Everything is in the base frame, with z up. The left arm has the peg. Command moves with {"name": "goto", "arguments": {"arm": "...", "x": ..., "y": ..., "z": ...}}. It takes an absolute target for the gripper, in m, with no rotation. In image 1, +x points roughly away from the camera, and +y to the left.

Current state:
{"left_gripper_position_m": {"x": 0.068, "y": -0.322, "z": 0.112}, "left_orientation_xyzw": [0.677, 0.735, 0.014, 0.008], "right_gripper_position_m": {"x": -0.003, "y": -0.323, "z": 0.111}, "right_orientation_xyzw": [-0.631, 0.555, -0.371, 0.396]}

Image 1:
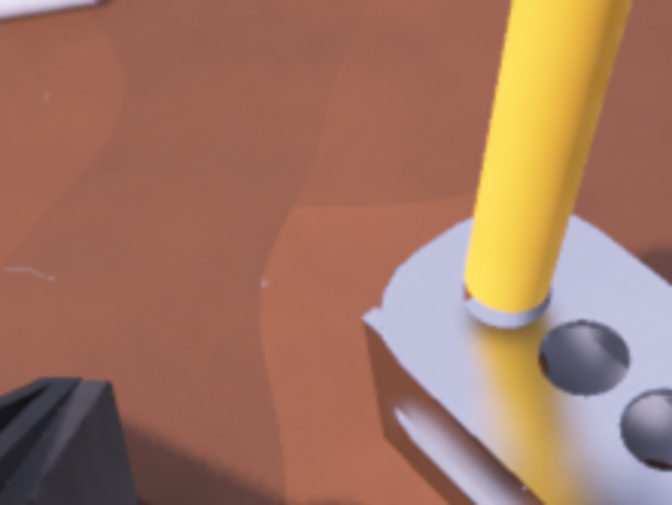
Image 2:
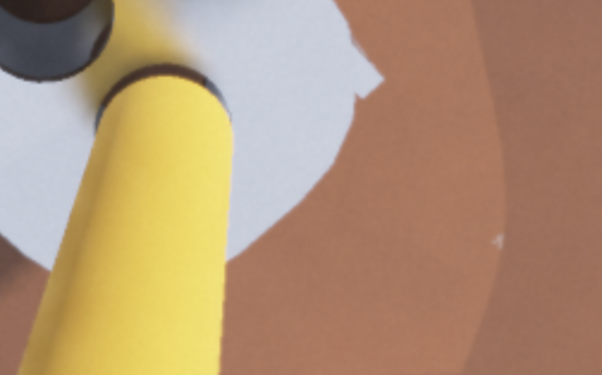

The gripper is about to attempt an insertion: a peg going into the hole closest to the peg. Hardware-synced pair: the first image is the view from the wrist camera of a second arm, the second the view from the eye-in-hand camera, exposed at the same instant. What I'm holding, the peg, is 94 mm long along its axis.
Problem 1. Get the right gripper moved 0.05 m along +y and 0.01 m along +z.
{"name": "goto", "arguments": {"arm": "right", "x": -0.003, "y": -0.273, "z": 0.121}}
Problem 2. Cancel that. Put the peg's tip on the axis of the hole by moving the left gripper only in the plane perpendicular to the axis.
{"name": "goto", "arguments": {"arm": "left", "x": 0.068, "y": -0.322, "z": 0.112}}
